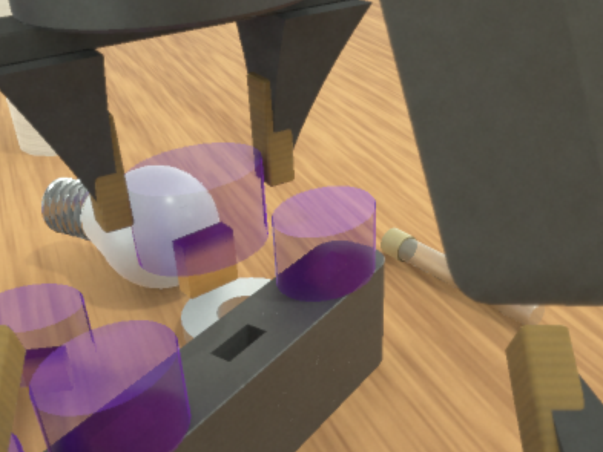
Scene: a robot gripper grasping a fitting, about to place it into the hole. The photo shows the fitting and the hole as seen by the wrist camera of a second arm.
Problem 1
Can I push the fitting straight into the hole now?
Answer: No. Turn the fitting 16.1° anticlockwise, as seen from its upper end. Shift the fitting 6.1 mm to the right and 6.1 mm nearer to the camera. Then guide it straight in.
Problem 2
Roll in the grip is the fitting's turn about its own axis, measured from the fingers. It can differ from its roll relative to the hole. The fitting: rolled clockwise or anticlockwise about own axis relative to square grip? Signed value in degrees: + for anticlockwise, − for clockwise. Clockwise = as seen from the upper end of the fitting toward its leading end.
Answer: 9.5
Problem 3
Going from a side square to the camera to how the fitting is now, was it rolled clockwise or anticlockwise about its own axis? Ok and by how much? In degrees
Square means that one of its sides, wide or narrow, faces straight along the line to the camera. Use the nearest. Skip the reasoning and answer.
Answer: anticlockwise, 28.6°
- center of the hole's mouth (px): x=238, y=342
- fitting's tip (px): x=209, y=285
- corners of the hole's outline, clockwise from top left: x=209, y=353, x=247, y=323, x=267, y=331, x=229, y=362
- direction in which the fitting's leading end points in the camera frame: [0.07, 0.83, 0.56]
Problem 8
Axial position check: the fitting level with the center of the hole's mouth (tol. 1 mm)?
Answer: no
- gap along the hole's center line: 16.3 mm
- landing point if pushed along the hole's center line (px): x=216, y=332
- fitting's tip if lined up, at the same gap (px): x=233, y=294
